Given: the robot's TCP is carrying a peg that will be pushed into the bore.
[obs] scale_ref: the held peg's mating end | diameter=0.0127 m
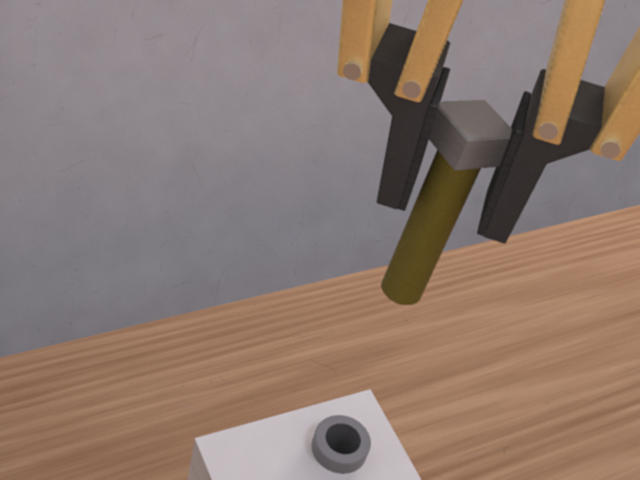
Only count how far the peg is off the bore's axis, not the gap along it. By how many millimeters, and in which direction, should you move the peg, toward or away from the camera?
6 mm away from the camera
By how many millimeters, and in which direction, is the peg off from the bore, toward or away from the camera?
6 mm toward the camera
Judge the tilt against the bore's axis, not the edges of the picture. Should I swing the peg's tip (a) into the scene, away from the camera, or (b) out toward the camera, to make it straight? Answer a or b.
a
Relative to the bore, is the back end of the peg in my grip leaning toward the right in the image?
Yes
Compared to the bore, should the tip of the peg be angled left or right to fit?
Right.
